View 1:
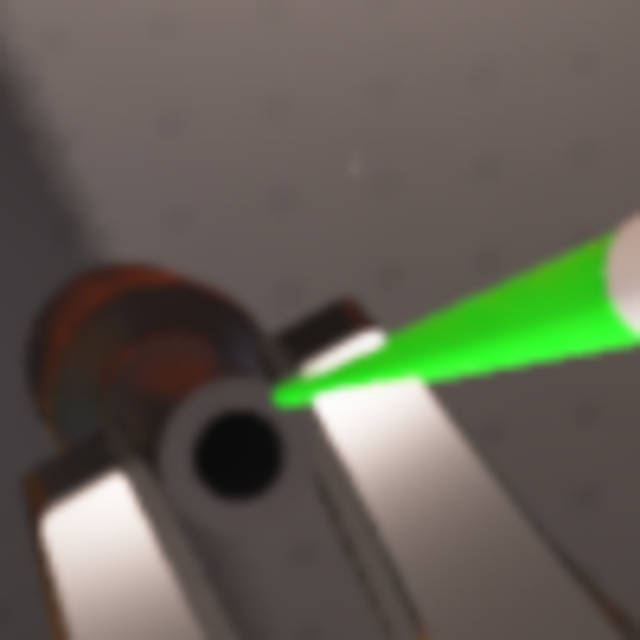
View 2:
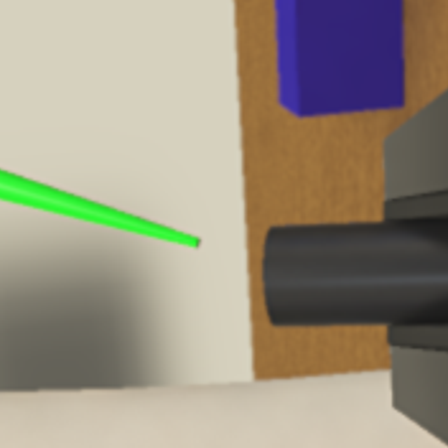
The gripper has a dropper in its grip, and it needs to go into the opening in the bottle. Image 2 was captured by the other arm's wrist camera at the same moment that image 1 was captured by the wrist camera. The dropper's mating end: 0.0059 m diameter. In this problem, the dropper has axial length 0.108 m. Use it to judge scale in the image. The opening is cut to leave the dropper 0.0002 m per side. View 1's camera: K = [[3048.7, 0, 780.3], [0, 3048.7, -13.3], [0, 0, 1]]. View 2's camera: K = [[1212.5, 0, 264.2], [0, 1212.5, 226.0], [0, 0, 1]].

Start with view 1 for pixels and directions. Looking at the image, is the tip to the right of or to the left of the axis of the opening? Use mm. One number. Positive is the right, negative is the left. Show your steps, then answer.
Tip at (282, 395), opening at (239, 455)
Gap along the axis ≈ 9.0 mm
Pushed straight in, it lands at (266, 386)
Its miss has a component of 26.7 px to the right
Scale that way ≈ 14.75 px/mm
Offset = 26.7 / 14.75 = 1.8 mm
Answer: 1.8
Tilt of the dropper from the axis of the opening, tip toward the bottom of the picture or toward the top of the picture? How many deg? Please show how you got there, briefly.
Tip at (282, 395)
30 mm back along its center line: (475, 335)
If it were straight, that would be at (347, 433)
The difference has a component of 94.5 px toward the top of the picture
At about 17.69 px/mm, that's 94.5 / 17.69 = 5.3 mm
Its rear end leans asin(5.3 / 30) = 10° that way, so its tip points toward the bottom of the picture
Answer: 10 deg down
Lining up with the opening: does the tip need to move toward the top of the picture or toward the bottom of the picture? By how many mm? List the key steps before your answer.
Tip at (282, 395), opening at (239, 455)
Gap along the axis ≈ 9.0 mm
Pushed straight in, it lands at (266, 386)
Its miss has a component of 68.7 px toward the top of the picture
Scale that way ≈ 14.72 px/mm
Offset = 68.7 / 14.72 = 4.7 mm
Answer: 4.7 mm down
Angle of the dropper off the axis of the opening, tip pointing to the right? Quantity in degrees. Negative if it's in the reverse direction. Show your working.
Tip at (282, 395)
30 mm back along its center line: (475, 335)
If it were straight, that would be at (347, 433)
The difference has a component of 131.4 px to the right
At about 17.48 px/mm, that's 131.4 / 17.48 = 7.5 mm
Its rear end leans asin(7.5 / 30) = 14° that way, so its tip points to the left
Answer: -14
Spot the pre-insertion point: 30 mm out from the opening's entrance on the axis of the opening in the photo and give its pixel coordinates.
(294, 501)
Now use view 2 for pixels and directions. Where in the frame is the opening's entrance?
(274, 276)
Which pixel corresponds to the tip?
(198, 243)
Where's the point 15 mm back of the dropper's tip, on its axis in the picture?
(75, 206)
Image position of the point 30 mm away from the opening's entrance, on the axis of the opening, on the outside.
(5, 284)
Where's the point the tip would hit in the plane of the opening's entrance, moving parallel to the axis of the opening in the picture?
(279, 240)
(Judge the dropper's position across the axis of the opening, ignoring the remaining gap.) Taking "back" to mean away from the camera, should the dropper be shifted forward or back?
forward
